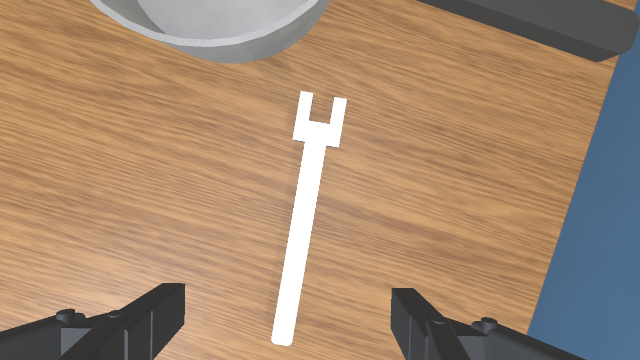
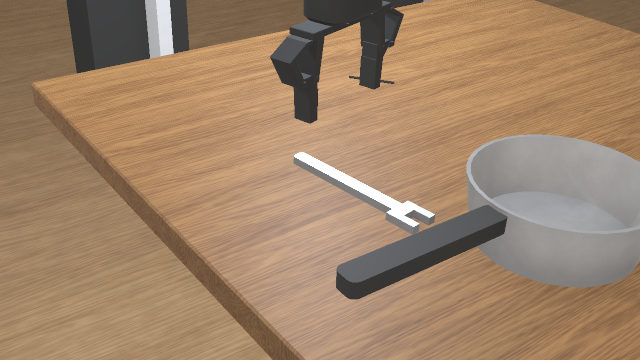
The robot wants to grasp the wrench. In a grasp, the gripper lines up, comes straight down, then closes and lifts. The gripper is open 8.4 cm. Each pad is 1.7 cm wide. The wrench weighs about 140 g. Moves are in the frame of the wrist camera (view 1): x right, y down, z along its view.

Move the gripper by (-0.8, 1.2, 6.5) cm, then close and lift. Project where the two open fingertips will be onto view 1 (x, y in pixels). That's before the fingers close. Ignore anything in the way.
(214, 284) and (355, 287)

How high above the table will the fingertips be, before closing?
1.7 cm

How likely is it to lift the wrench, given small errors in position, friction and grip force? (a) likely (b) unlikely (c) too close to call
b
